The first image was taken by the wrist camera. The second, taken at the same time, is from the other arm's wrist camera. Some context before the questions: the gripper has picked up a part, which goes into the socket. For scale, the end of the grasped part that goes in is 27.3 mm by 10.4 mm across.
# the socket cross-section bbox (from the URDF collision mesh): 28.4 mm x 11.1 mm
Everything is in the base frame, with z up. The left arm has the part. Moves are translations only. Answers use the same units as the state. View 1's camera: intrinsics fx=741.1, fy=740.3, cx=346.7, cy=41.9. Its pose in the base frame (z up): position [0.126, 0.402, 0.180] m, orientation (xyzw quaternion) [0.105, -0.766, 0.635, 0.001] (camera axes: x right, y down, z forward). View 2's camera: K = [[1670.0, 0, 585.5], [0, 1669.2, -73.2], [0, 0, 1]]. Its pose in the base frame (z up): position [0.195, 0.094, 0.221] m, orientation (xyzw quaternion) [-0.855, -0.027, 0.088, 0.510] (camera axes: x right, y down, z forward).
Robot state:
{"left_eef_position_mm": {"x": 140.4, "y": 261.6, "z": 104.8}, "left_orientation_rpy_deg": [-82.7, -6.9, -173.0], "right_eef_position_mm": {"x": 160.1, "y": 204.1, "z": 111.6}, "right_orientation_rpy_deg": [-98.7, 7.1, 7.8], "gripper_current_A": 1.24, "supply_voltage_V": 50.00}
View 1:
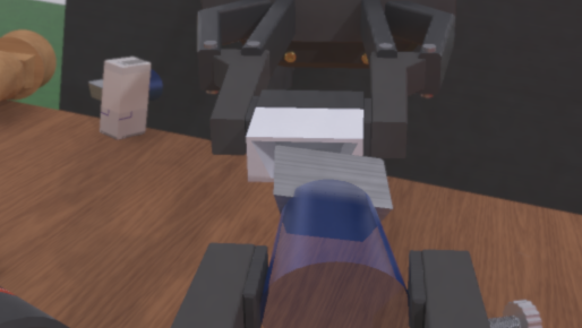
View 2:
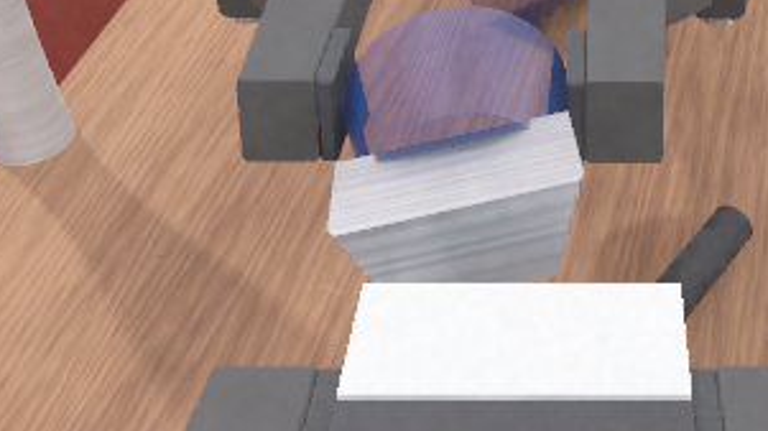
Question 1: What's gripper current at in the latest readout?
1.24 A
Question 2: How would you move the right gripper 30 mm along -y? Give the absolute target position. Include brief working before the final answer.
Now at {"x": 160.1, "y": 204.1, "z": 111.6}
Move by {"x": 0.0, "y": -30.0, "z": 0.0}
x: 160.1 + 0.0 = 160.1
y: 204.1 - 30.0 = 174.1
z: 111.6 + 0.0 = 111.6
Answer: {"x": 160.1, "y": 174.1, "z": 111.6}
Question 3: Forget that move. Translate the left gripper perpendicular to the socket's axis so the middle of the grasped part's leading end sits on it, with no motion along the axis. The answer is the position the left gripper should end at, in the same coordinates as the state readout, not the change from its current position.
{"x": 146.0, "y": 261.8, "z": 100.1}
